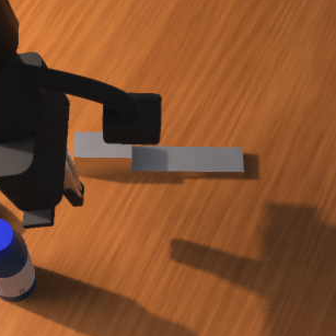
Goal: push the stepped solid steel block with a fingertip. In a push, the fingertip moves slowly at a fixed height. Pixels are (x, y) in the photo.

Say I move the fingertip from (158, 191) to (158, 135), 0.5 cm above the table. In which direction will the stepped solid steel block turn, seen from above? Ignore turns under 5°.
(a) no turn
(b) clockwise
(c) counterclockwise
c
